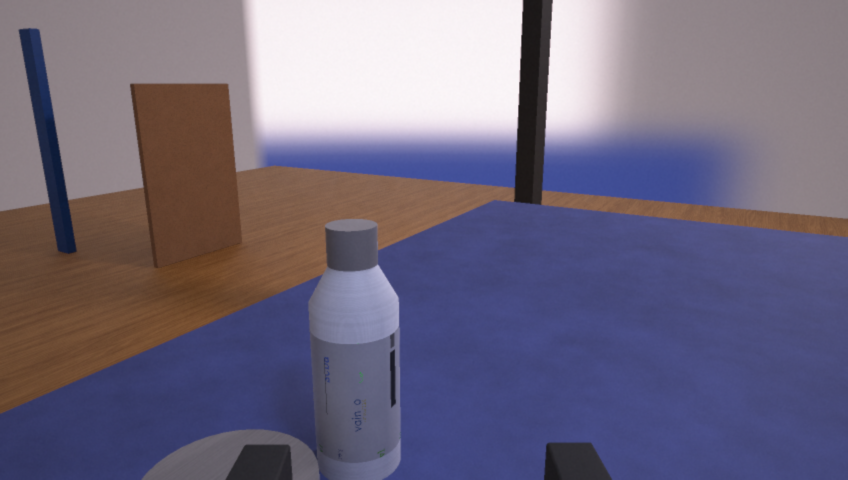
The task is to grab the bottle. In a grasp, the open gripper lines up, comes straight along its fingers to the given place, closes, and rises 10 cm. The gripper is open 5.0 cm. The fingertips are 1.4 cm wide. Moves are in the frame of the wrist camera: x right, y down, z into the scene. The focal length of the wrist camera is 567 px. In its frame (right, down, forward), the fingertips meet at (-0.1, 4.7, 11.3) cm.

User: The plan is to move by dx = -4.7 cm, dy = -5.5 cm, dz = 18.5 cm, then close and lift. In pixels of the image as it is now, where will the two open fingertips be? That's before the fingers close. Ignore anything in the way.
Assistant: (284, 223) and (379, 223)

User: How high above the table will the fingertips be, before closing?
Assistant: 14.8 cm

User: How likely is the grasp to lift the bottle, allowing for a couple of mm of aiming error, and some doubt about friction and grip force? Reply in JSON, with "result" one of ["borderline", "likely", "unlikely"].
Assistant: {"result": "borderline"}

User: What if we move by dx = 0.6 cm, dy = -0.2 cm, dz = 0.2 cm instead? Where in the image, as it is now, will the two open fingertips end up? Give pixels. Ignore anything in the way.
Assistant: (323, 462) and (569, 460)

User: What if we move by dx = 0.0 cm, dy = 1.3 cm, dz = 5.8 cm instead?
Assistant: (338, 439) and (505, 438)

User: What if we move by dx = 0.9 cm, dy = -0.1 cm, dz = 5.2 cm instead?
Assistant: (364, 397) and (536, 396)

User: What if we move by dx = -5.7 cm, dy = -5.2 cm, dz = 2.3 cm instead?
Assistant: (74, 217) and (285, 216)
